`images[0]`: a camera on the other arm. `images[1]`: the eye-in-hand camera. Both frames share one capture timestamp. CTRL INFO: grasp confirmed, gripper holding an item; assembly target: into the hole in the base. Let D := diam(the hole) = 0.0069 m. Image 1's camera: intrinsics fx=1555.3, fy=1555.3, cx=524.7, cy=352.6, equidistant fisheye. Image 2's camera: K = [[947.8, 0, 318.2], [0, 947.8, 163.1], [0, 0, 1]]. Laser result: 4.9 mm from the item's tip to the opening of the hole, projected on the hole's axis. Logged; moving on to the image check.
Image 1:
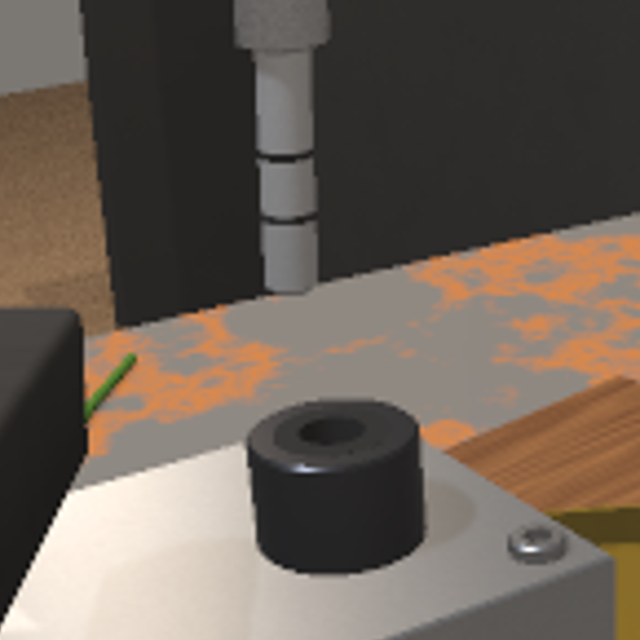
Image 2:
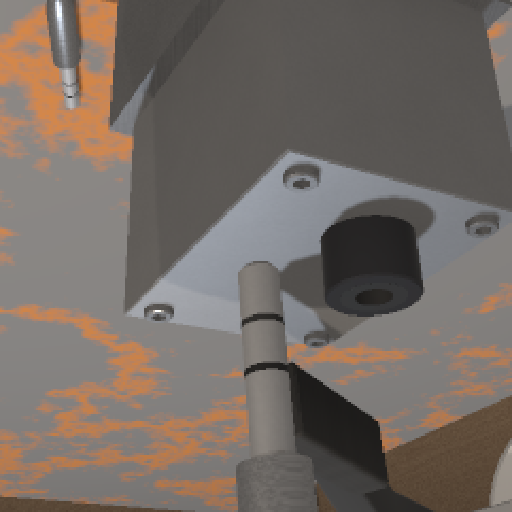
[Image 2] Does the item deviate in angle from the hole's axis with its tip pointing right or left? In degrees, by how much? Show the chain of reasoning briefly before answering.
Tip at (258, 267)
30 mm back along its center line: (274, 464)
If it were straight, that would be at (264, 465)
The difference has a component of 9.5 px right
At about 7.34 px/mm, that's 9.5 / 7.34 = 1.3 mm
Its rear end leans asin(1.3 / 30) = 2° that way, so its tip points left
So: left, 2°
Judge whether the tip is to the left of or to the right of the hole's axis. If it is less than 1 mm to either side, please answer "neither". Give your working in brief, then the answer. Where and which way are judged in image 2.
Tip at (258, 267), hole at (374, 297)
Gap along the axis ≈ 4.9 mm
Pushed straight in, it lands at (257, 239)
Its miss has a component of 112.1 px left
Scale that way ≈ 5.98 px/mm
Offset = 112.1 / 5.98 = 18.7 mm
So: left
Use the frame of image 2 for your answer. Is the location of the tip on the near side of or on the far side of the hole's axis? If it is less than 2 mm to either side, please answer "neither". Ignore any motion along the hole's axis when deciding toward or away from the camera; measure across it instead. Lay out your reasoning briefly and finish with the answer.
Image 2: tip at (258, 267), hole at (374, 297)
Image 1: tip at (292, 290), hole at (332, 431)
Let g be the gap along the axis, d the offset away from image 2's camera, and s the offset to the right in image 2
s ≈ -18.8 mm
In image 2 it looks -6.2 mm out along the axis: 0.91 g + 0.41 d + 0.02 s = -6.2
In image 1 it looks 17.1 mm out along the axis: 0.92 g - 0.35 d - 0.21 s = 17.1
Solving: g = 4.8 mm, d = -24.9 mm
So: near side
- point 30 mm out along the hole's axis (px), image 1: (308, 141)
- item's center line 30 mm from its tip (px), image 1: (282, 40)
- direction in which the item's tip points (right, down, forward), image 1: [-0.01, 0.93, 0.38]
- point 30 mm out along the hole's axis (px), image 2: (391, 467)
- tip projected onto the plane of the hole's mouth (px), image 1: (295, 329)
